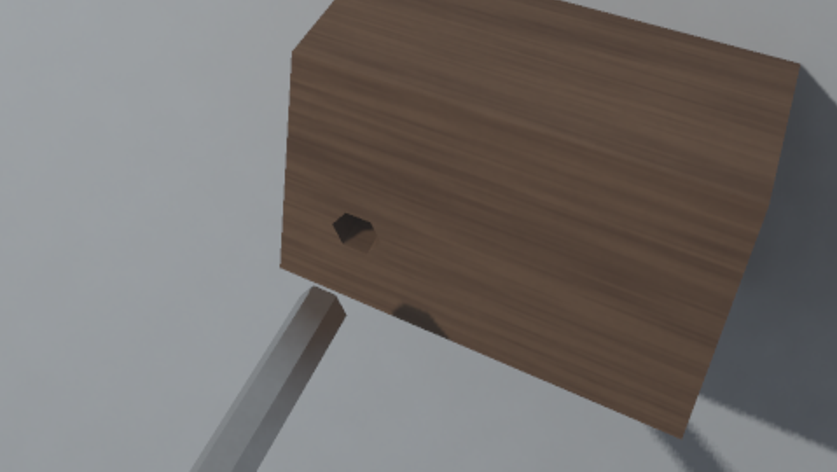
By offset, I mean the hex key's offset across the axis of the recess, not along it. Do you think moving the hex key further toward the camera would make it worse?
No

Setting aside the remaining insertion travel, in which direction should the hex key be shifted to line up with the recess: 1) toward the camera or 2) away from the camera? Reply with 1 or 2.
1
